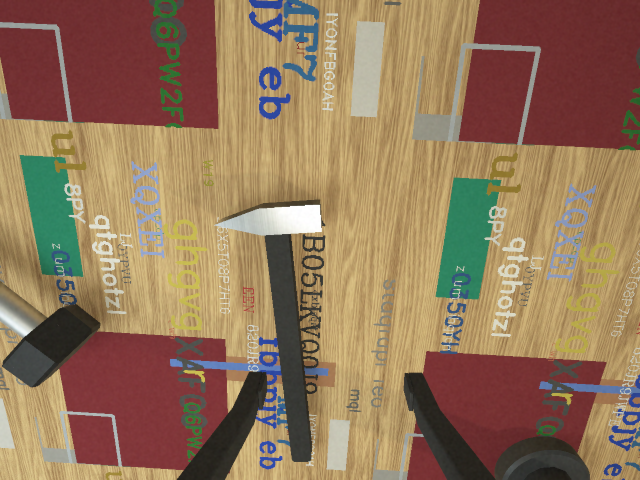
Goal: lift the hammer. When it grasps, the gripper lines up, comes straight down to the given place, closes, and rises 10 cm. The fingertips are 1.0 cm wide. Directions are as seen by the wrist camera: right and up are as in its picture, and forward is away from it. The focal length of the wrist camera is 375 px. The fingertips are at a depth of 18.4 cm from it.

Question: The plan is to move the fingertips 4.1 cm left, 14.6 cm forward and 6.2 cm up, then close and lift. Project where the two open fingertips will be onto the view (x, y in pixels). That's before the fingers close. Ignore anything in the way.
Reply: (244, 247) and (319, 247)

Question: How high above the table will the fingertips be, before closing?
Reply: 1.0 cm

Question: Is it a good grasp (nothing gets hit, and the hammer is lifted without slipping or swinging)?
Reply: Yes.

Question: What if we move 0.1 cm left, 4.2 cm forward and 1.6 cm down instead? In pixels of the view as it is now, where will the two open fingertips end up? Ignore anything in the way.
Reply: (275, 380) and (386, 381)

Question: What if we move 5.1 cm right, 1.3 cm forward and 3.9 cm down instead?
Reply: (366, 445) and (495, 447)
